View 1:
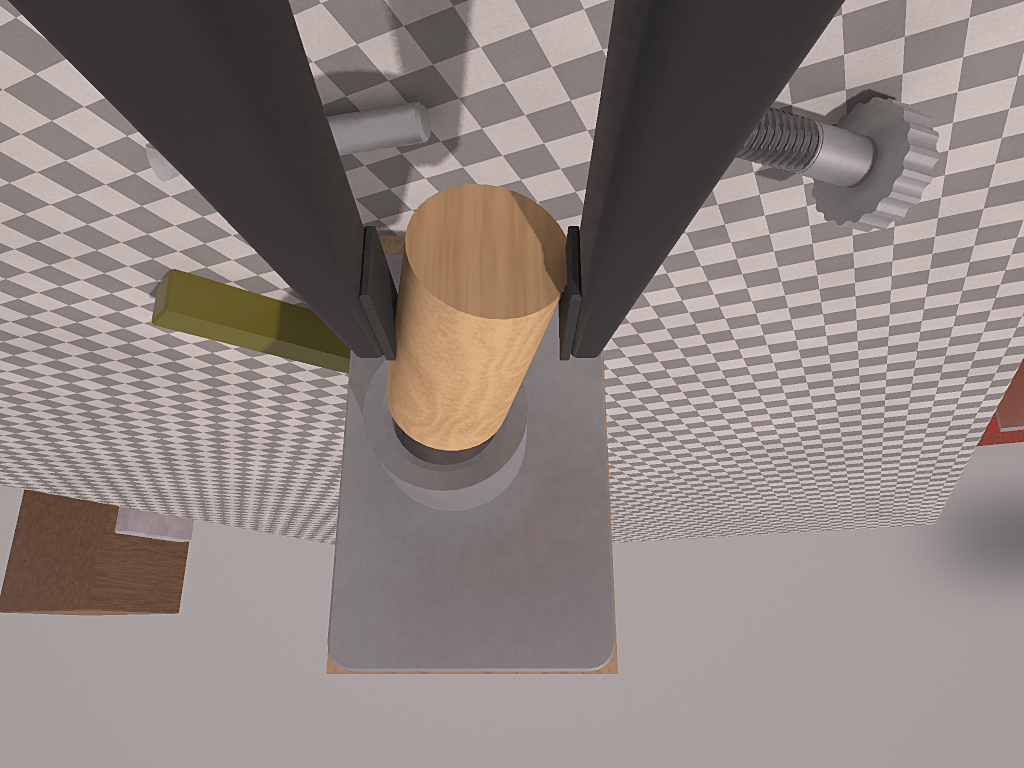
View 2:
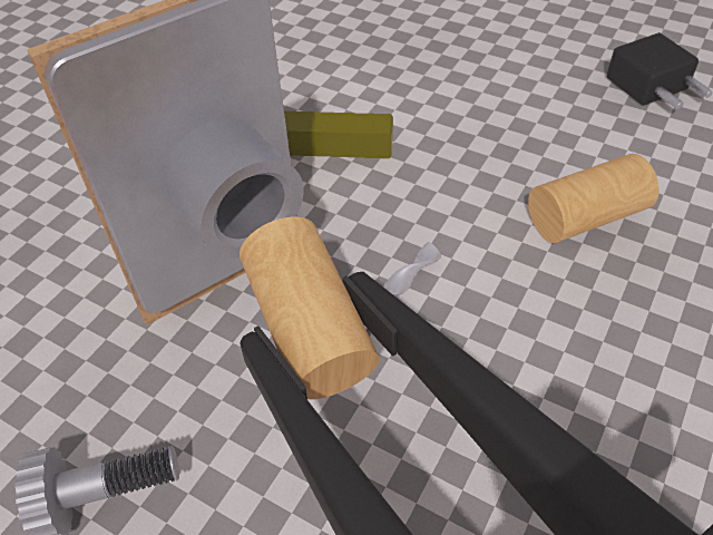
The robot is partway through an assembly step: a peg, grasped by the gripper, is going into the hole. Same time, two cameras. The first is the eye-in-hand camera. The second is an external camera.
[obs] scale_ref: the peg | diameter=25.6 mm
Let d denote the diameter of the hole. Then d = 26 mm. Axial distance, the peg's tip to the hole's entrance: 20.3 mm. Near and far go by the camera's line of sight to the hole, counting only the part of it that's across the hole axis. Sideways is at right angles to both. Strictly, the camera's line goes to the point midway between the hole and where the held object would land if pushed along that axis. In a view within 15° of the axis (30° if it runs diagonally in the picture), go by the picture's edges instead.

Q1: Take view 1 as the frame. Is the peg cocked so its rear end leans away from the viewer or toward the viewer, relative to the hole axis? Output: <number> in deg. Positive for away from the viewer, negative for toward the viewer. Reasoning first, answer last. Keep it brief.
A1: Tip at [448, 393]
30 mm back along its center line: [471, 314]
If it were straight, that would be at [434, 336]
The difference has a component of 15.0 px away from the viewer
At about 5.35 px/mm, that's 15.0 / 5.35 = 2.8 mm
Its rear end leans asin(2.8 / 30) = 5° that way, so its tip points toward the viewer
Answer: 5

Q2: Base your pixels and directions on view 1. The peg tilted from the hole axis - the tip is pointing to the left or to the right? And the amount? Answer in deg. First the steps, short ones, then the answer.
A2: Tip at [448, 393]
30 mm back along its center line: [471, 314]
If it were straight, that would be at [434, 336]
The difference has a component of 42.4 px to the right
At about 5.86 px/mm, that's 42.4 / 5.86 = 7.2 mm
Its rear end leans asin(7.2 / 30) = 14° that way, so its tip points to the left
Answer: Left, 14 degrees

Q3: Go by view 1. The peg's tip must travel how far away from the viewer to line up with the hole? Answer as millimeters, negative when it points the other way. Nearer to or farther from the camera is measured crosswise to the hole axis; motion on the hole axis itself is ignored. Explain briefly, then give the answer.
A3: View 1: tip at [448, 393], hole at [445, 409]
View 2: tip at [278, 244], hole at [254, 210]
Let g be the gap along the axis, d the offset away from view 1's camera, and s the offset to the right in view 1
s ≈ 1.5 mm
In view 1 it looks 2.9 mm out along the axis: 0.31 g + 0.95 d - 0.01 s = 2.9
In view 2 it looks 12.7 mm out along the axis: 0.75 g + 0.66 d - 0.06 s = 12.7
Solving: g = 20.1 mm, d = -3.5 mm
Answer: 3.5

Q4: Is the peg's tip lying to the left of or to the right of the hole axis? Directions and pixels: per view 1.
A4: Right

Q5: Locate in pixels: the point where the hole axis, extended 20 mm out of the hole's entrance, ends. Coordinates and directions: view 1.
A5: [437, 380]

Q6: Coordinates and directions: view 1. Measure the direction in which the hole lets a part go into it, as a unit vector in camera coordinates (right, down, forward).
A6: [0.00, 0.33, 0.94]

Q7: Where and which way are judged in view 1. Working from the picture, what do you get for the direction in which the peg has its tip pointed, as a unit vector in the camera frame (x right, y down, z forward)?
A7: [-0.21, 0.47, 0.86]

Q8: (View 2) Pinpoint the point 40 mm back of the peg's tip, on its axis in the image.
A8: [326, 351]

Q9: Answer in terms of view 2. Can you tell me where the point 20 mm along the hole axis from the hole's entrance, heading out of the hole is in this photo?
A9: [285, 246]

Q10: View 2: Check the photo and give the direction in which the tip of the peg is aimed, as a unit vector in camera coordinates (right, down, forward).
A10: [-0.39, -0.78, 0.49]

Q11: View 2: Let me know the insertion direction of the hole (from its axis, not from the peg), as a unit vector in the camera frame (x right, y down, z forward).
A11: [-0.57, -0.60, 0.55]

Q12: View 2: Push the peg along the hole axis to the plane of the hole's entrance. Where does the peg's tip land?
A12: [246, 207]

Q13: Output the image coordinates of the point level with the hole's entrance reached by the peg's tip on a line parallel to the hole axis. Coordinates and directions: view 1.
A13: [455, 421]

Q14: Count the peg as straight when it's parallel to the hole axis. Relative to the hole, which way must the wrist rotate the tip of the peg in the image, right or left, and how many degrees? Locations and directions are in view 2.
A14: Left, 14 degrees

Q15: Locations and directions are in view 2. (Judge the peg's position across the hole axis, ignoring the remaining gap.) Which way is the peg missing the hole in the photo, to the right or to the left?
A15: It's missing it to the left.

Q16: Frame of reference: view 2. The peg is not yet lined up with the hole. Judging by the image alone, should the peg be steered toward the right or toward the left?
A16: Toward the right
